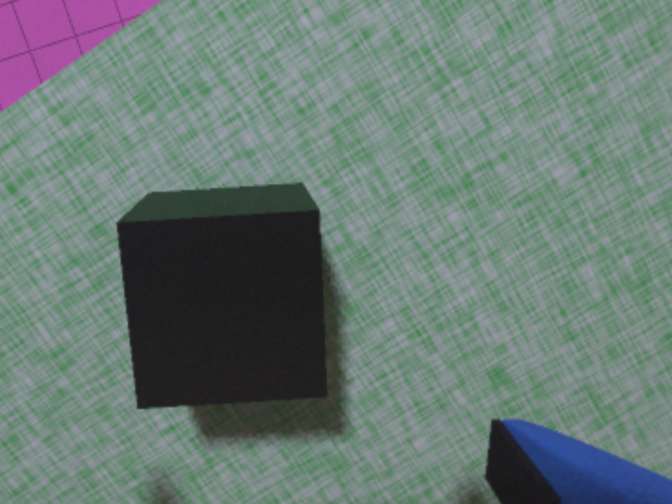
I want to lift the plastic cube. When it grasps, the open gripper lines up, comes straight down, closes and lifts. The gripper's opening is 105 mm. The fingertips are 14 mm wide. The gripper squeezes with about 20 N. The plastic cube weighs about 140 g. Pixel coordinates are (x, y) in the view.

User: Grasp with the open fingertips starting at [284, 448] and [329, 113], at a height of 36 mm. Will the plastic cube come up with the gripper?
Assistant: Yes.
